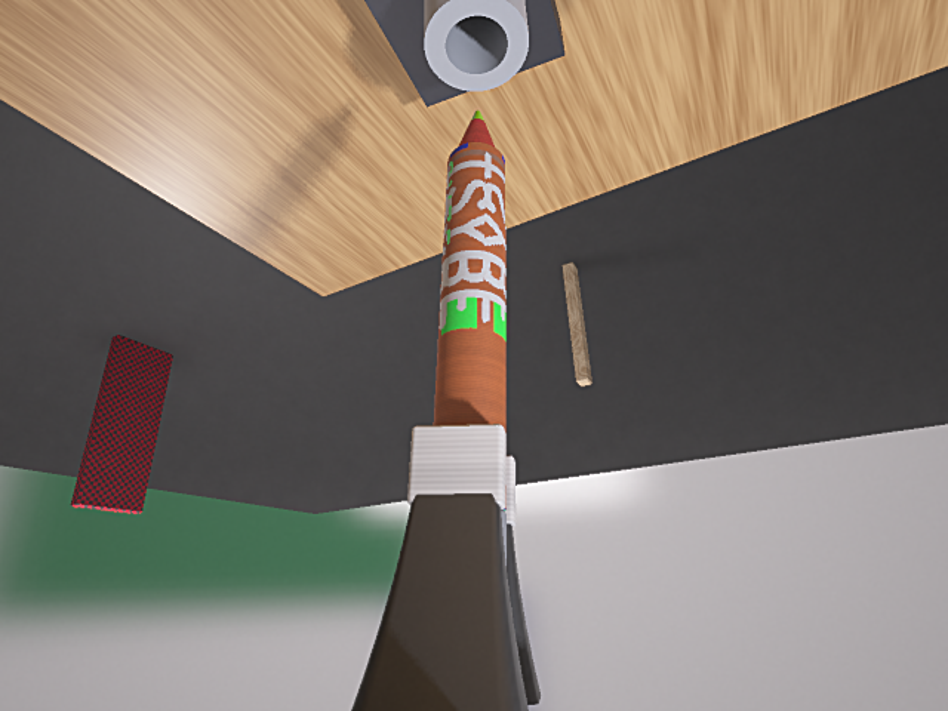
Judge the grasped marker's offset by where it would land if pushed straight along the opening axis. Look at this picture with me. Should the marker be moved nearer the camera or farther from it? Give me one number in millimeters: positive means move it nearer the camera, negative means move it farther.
+1 mm

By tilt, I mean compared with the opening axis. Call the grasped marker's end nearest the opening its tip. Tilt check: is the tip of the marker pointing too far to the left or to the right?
right

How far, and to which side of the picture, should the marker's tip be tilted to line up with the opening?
3.3° to the left

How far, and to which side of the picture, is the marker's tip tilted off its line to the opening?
3.3° to the right

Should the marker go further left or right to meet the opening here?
right

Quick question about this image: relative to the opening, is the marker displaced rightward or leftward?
It's displaced leftward.
